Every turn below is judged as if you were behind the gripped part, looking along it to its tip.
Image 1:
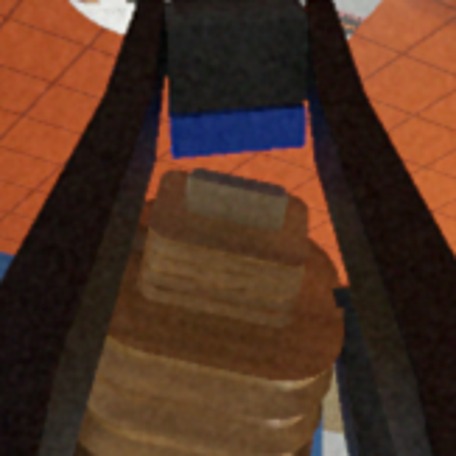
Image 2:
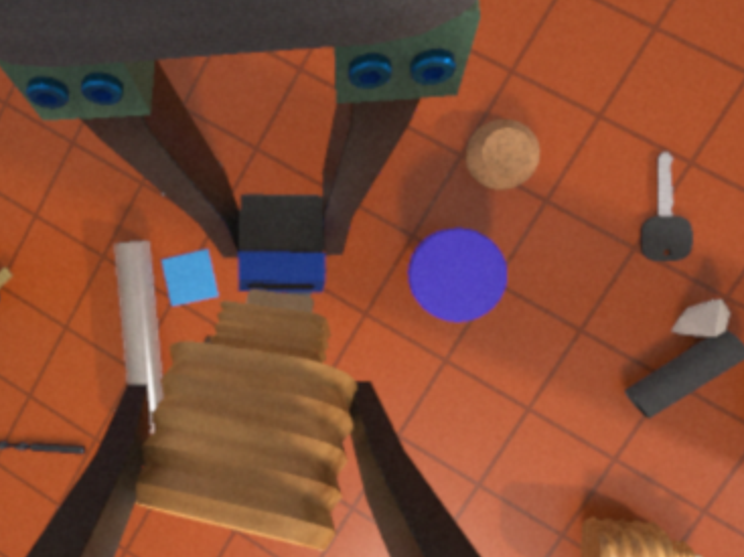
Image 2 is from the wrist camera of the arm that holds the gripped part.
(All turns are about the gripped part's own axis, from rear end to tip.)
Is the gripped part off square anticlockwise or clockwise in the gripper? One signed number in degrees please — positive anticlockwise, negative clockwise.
12
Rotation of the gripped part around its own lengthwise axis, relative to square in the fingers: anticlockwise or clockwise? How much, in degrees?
Anticlockwise, 12°
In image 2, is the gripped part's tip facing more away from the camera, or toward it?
Away
